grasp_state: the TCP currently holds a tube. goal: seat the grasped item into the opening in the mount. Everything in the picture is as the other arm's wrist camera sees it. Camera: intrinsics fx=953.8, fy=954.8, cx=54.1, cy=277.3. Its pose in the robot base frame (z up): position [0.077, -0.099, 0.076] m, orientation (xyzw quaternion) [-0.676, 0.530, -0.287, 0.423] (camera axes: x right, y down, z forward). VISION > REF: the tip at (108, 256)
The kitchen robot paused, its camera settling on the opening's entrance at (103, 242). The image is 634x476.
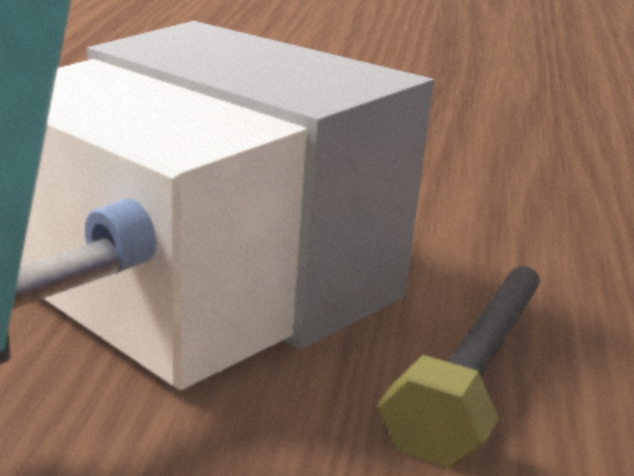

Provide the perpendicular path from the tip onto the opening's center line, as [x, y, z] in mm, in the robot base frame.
[1.1, 1.3, 2.1]
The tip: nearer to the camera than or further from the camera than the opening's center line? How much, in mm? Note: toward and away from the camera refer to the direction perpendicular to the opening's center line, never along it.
0 mm
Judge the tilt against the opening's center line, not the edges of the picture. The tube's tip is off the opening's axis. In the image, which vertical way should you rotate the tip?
Up
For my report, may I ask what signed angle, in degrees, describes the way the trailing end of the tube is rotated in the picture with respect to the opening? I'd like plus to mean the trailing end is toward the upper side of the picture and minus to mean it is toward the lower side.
+2°
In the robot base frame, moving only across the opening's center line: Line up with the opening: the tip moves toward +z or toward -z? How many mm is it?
2 mm +z
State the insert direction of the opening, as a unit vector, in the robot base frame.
[0.77, -0.63, 0.00]
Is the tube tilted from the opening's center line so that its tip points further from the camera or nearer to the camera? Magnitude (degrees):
0°
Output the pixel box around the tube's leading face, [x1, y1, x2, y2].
[97, 238, 119, 274]
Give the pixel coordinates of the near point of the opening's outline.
(113, 238)
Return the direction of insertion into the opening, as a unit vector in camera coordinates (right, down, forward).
[0.82, -0.32, 0.48]
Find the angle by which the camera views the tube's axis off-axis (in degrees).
58
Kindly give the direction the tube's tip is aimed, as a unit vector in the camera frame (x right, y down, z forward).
[0.83, -0.28, 0.47]
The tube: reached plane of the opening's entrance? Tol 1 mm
Yes
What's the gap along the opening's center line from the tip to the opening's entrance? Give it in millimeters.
0 mm
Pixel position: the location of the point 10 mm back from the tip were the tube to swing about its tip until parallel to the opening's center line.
(63, 273)
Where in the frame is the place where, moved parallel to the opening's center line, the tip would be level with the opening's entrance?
(109, 256)
